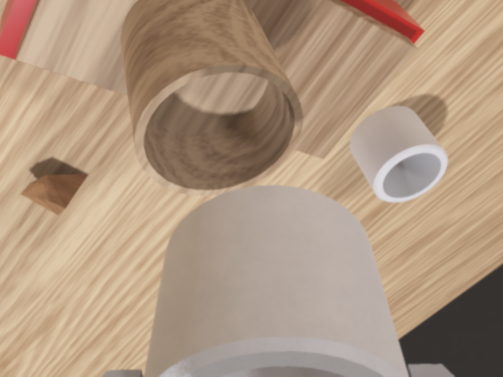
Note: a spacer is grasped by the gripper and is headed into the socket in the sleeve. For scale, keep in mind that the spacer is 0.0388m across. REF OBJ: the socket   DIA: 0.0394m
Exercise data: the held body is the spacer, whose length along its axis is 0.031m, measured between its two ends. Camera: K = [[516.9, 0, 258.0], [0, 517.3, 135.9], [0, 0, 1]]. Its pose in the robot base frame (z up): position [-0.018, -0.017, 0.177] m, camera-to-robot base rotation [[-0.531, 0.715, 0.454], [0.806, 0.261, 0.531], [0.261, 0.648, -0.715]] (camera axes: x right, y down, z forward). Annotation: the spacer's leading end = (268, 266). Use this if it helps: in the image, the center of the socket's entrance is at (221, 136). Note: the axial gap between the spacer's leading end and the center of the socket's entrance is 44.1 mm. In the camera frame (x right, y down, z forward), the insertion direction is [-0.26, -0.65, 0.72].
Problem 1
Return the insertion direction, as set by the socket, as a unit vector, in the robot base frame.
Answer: [0.00, 0.00, -1.00]
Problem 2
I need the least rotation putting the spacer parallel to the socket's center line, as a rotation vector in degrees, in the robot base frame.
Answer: [-17, 0, 0]
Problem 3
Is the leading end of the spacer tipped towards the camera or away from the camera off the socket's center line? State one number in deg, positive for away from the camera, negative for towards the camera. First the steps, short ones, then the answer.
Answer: If it were straight, the spacer would be seen about 58° from end-on
It's seen about 47° from end-on
Its back end leans 58 - 47 = 11° towards the camera, so its leading end points away from the camera
Answer: 11
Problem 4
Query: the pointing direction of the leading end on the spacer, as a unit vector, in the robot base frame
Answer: [0.01, 0.29, -0.96]
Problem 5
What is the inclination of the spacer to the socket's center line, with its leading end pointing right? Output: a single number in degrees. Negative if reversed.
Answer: 12
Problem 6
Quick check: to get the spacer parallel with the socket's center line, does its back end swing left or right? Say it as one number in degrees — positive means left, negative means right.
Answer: -12
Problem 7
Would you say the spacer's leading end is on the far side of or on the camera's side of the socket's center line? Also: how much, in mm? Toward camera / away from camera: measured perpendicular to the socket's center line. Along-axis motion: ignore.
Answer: 5.7 mm to the camera's side
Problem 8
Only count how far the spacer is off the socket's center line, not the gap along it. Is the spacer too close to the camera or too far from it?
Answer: Too close
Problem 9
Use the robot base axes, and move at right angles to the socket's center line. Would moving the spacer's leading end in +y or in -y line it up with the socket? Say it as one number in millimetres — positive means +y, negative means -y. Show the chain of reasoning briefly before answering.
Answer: Move right ≈ -0.9 mm, along [-0.70, 0.72, 0.00]
Move away from the camera ≈ 5.7 mm, along [0.72, 0.70, 0.00]
y: -0.9 × 0.72 + 5.7 × 0.7 = 3.3 mm
Answer: 3.3
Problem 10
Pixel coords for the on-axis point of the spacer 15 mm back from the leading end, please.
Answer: (272, 335)
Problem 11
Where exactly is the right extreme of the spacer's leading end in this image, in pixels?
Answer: (370, 247)
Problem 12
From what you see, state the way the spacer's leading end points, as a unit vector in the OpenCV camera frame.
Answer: [-0.02, -0.54, 0.84]
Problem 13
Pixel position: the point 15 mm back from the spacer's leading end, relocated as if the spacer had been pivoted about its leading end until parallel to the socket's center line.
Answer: (293, 340)
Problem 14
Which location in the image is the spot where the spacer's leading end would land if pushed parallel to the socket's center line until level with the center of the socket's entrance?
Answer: (219, 119)
